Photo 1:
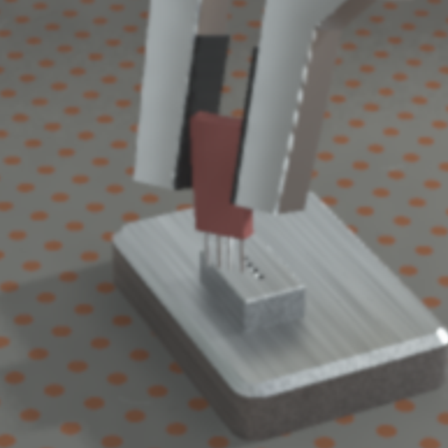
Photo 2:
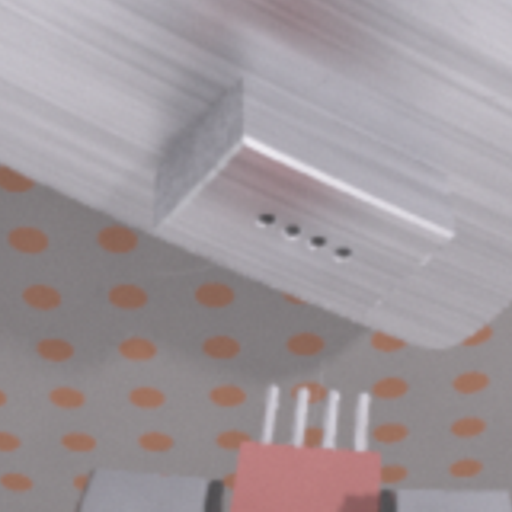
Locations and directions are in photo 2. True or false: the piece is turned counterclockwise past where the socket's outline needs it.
True

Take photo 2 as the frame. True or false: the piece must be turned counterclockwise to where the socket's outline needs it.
False

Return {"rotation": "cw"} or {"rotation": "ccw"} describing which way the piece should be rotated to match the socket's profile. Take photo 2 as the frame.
{"rotation": "cw"}

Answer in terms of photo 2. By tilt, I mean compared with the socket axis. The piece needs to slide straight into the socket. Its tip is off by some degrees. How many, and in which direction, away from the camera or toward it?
7 degrees, away from the camera.

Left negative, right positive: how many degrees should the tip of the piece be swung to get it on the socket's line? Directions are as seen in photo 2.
-7°

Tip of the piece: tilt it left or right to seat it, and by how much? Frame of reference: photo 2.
Left by 7°

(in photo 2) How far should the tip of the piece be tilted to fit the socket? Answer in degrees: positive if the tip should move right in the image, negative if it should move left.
-7°

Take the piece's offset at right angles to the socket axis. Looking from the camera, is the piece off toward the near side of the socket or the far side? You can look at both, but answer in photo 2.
Far side

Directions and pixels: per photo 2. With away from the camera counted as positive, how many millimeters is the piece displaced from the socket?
12 mm
